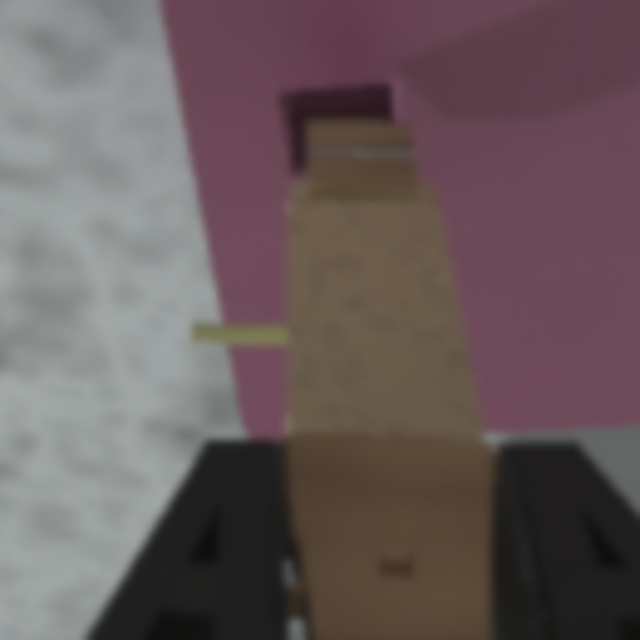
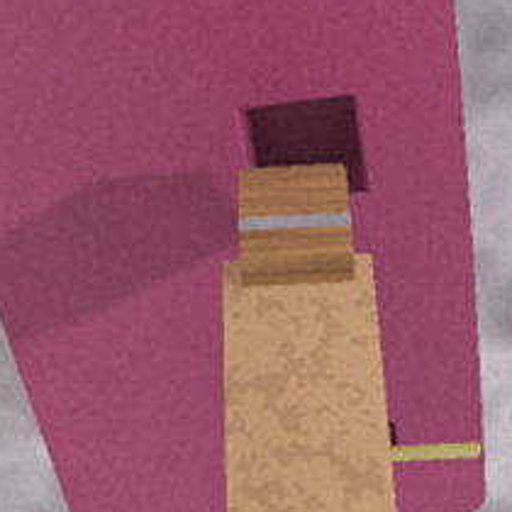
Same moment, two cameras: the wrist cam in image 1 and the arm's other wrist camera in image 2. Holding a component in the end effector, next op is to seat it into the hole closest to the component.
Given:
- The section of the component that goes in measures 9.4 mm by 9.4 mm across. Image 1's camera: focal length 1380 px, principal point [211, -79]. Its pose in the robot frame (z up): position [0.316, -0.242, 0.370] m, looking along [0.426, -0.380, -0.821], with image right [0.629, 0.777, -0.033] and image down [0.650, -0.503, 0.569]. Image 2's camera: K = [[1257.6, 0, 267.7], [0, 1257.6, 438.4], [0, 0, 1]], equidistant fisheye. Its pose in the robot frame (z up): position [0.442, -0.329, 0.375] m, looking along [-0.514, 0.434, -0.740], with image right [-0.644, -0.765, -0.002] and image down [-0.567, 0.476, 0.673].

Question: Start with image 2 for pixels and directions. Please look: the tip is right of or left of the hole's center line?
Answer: left

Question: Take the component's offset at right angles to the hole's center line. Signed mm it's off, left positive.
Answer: 1.1 mm

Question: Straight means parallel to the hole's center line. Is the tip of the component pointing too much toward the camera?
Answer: Yes

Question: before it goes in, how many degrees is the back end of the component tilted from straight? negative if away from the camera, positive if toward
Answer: -17°

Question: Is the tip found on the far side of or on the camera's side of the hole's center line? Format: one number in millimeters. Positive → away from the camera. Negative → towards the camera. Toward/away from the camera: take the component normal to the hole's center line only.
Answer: 1.4

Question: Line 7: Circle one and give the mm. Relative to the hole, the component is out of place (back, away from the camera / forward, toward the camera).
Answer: Back, away from the camera, 1.4 mm

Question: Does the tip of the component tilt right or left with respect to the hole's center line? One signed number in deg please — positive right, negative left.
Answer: -1

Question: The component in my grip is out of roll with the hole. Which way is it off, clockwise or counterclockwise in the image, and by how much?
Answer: Clockwise, by 6°.

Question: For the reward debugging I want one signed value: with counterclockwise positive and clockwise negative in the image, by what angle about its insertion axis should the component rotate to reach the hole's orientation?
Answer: 6°
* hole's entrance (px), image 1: [341, 130]
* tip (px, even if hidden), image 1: [357, 165]
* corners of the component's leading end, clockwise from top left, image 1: [309, 121], [406, 122], [404, 208], [309, 206]
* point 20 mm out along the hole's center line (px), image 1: [352, 291]
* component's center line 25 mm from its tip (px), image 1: [370, 319]
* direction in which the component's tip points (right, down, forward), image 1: [0.06, -0.30, 0.95]
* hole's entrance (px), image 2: [303, 153]
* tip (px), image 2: [293, 199]
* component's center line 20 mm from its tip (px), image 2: [303, 381]
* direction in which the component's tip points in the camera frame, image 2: [-0.03, -0.86, 0.51]
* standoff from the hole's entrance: 6.1 mm
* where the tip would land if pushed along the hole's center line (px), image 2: [292, 166]
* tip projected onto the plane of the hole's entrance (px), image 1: [354, 120]

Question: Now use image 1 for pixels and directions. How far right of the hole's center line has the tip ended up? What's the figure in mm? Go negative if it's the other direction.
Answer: 1.2

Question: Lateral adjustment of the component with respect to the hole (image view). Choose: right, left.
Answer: Left

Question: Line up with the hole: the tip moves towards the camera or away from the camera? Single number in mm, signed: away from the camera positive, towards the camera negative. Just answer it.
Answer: 1.3

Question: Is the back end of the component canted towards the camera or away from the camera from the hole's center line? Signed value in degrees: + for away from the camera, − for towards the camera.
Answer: -17

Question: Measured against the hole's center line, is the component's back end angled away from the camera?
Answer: no
